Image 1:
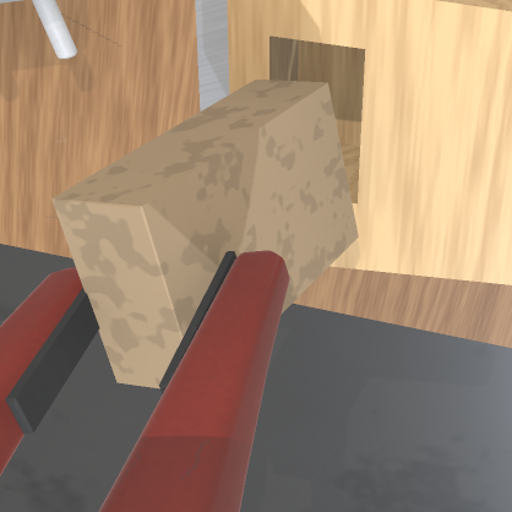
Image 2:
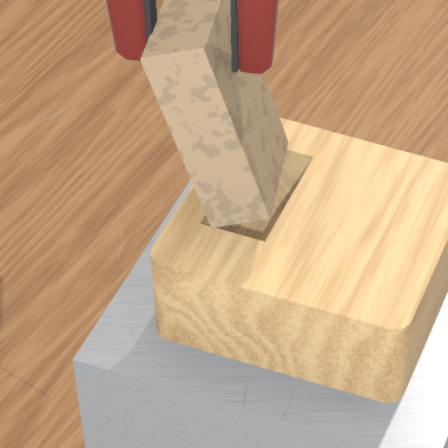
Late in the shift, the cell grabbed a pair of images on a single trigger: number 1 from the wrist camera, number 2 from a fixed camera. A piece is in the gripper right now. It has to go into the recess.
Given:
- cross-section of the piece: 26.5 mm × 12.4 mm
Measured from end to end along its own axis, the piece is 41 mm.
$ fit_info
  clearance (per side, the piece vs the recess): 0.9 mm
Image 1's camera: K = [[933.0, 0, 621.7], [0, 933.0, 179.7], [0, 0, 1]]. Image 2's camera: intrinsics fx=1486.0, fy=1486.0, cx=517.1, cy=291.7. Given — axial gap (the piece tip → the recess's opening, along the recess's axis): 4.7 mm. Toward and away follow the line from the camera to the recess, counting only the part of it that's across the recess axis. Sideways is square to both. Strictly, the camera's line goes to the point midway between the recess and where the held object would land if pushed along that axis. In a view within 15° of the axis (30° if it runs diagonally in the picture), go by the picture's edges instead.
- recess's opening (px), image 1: [315, 124]
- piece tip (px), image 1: [309, 159]
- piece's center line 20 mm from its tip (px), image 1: [232, 220]
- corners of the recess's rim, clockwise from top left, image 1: [269, 35], [365, 49], [357, 203], [270, 193]
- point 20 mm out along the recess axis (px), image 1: [286, 189]
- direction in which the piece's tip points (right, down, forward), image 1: [0.25, -0.44, 0.87]
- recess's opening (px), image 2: [258, 189]
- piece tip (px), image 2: [251, 184]
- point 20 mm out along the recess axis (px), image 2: [257, 116]
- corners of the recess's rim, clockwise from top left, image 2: [252, 140], [313, 156], [264, 241], [199, 223]
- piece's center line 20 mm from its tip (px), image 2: [220, 105]
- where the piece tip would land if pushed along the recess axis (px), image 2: [251, 200]
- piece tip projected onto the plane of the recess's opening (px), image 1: [315, 145]

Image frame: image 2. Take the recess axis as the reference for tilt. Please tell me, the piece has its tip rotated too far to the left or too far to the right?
Too far to the right.

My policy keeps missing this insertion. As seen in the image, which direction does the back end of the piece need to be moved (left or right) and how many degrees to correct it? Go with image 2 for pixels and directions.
Right, 17 degrees

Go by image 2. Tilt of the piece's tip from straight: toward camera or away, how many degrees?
Toward, 8°

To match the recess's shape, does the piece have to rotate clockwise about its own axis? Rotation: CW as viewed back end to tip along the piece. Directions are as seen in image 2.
yes

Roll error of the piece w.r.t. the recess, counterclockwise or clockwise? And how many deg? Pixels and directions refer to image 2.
counterclockwise, 14°

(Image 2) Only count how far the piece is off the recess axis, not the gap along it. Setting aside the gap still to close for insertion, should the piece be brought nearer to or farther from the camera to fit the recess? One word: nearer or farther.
farther

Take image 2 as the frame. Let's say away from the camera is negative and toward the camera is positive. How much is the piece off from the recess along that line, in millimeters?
+3.6 mm

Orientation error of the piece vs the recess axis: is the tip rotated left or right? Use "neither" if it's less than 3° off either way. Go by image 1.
right
